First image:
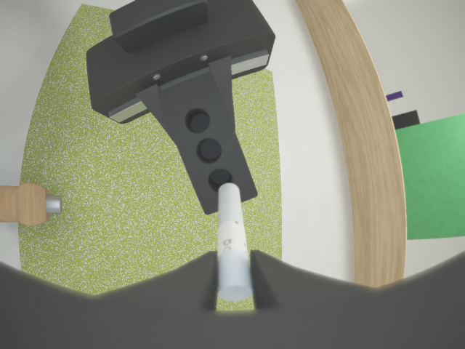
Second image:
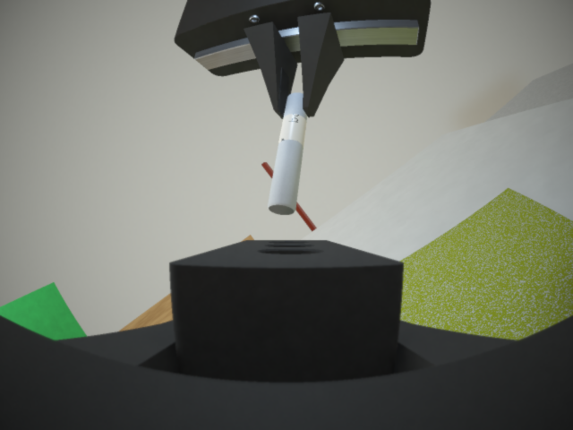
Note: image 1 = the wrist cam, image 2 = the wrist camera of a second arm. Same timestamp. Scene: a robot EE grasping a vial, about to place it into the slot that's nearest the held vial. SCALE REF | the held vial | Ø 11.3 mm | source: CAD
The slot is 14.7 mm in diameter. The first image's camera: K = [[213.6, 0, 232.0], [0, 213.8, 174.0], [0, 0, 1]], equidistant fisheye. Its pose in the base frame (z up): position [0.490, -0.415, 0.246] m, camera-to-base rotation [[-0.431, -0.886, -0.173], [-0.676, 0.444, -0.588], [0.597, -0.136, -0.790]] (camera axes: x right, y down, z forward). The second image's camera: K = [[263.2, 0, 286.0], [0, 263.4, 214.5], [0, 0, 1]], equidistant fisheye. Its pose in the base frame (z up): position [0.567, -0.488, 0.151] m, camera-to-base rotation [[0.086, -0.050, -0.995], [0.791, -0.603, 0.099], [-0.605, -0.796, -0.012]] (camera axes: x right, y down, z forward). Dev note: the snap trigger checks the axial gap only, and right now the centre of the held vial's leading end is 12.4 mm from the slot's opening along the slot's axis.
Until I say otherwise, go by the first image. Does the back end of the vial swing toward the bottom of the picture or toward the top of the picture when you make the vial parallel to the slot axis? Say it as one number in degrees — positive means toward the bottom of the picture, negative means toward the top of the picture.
-20
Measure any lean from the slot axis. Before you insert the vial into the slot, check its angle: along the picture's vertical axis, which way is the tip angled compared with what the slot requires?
Up
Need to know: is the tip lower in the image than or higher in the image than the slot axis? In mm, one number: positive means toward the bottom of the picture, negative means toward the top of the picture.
3
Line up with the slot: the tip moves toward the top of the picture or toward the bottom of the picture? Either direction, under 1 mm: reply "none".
Up
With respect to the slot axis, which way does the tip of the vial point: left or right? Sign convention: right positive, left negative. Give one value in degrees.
1
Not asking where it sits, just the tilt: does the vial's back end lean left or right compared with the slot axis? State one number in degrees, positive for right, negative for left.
-1
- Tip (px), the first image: (228, 191)
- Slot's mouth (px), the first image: (220, 181)
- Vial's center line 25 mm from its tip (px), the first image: (230, 221)
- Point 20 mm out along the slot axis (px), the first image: (220, 188)
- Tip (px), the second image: (281, 210)
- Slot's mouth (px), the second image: (289, 242)
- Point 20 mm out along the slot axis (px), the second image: (288, 189)
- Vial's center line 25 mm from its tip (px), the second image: (289, 157)
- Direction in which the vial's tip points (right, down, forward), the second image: [-0.13, 0.92, -0.36]
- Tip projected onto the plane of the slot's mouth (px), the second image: (281, 241)
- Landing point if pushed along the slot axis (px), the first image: (227, 186)
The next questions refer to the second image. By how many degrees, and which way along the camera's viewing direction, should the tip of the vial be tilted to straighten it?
19° away from the camera
